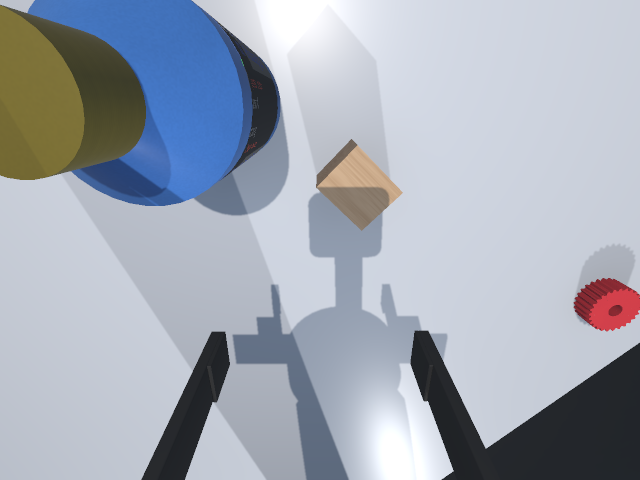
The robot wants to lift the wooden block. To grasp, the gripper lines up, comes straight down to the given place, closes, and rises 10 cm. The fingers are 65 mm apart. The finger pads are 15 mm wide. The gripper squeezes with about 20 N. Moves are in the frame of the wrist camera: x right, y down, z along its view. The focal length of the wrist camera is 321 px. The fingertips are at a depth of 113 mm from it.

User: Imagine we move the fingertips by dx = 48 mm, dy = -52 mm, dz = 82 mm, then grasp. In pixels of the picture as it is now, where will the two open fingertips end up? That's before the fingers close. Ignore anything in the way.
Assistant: (344, 217) and (451, 217)

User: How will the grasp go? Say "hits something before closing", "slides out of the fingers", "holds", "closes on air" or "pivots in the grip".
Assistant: hits something before closing

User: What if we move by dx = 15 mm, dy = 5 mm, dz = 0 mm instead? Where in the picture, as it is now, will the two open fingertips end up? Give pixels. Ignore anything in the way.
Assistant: (270, 362) and (454, 361)

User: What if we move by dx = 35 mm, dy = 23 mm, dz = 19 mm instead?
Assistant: (325, 388) and (482, 387)
